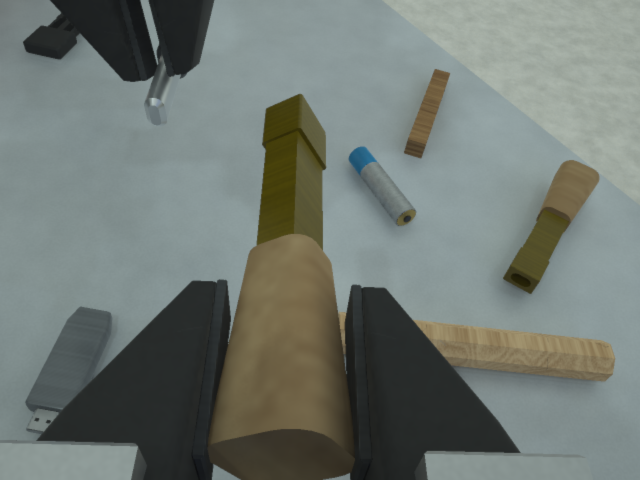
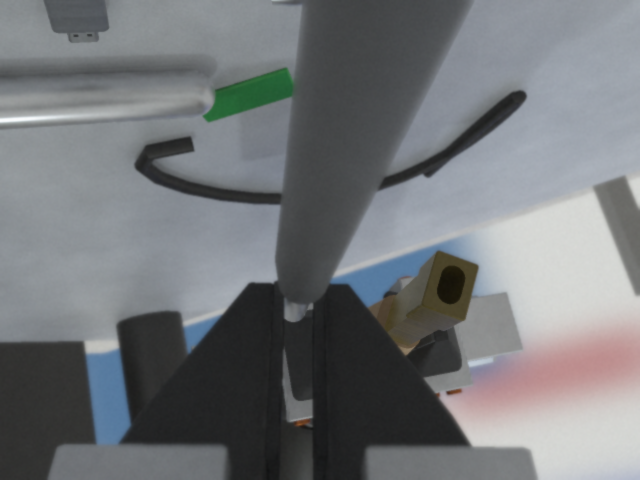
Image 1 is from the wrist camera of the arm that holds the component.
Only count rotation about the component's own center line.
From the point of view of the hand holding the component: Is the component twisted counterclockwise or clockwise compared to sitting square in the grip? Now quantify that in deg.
30.2° counterclockwise
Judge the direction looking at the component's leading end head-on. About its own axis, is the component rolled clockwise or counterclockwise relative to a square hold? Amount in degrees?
30.2° clockwise
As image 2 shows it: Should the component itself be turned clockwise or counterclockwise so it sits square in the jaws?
counterclockwise
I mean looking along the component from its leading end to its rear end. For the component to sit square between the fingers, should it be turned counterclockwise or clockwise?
counterclockwise
